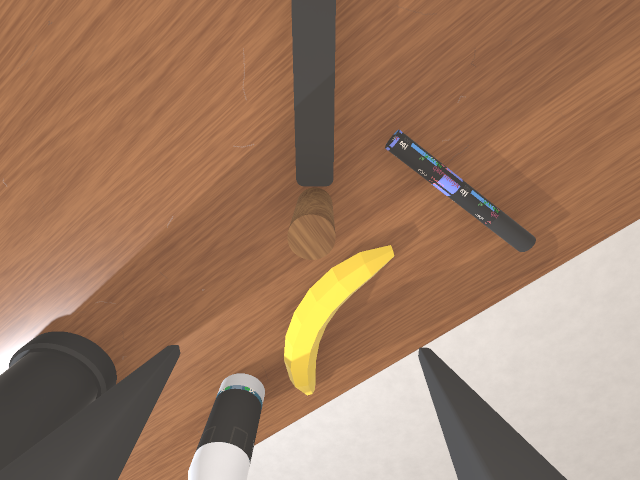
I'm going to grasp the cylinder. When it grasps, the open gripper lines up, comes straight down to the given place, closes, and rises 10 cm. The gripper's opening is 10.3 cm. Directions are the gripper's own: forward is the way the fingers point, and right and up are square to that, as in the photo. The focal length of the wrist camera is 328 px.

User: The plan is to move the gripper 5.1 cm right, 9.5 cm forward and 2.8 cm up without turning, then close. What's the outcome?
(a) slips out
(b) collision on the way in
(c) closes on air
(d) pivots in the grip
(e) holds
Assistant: b

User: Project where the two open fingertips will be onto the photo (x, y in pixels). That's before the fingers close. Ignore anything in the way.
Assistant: [307, 221] and [461, 222]

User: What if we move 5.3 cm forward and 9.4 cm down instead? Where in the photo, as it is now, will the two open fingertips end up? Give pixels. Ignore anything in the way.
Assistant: [231, 410] and [382, 412]

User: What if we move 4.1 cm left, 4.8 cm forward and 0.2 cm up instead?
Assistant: [141, 289] and [322, 291]
